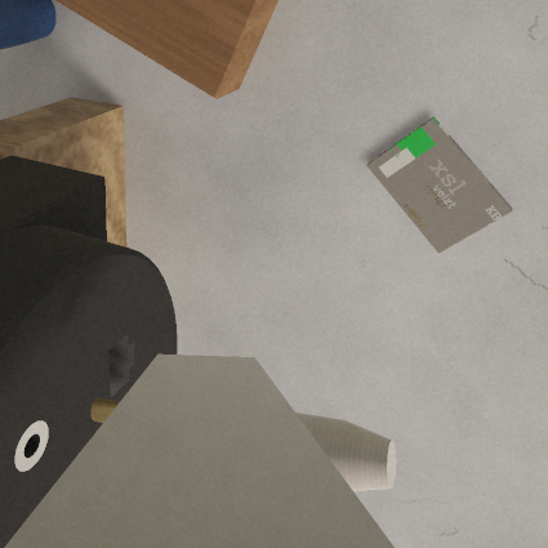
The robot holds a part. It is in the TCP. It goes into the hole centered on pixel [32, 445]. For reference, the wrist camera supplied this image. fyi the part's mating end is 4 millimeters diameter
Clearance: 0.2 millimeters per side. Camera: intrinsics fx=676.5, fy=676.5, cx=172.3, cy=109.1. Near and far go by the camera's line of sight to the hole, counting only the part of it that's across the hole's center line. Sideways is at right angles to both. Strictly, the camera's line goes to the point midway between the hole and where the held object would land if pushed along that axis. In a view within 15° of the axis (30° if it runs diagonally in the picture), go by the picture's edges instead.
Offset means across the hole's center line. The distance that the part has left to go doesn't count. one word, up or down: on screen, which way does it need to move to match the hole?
down
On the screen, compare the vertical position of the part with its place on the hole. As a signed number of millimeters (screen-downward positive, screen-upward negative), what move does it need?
+10.1 mm
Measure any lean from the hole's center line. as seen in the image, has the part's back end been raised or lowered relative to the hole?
it's been raised.
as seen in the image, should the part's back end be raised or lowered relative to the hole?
it should be lowered.
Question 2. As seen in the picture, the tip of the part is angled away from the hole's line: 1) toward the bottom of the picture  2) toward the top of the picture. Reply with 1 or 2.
1
